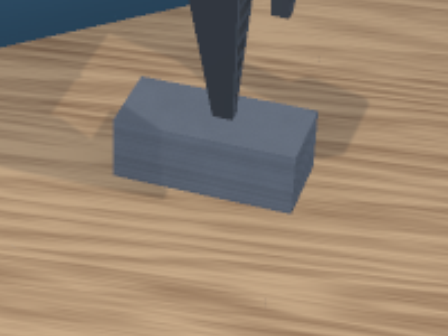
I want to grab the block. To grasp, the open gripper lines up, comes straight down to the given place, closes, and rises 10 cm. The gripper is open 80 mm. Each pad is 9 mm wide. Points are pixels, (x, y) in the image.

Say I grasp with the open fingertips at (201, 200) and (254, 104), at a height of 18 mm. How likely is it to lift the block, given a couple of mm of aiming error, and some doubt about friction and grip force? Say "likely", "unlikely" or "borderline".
likely
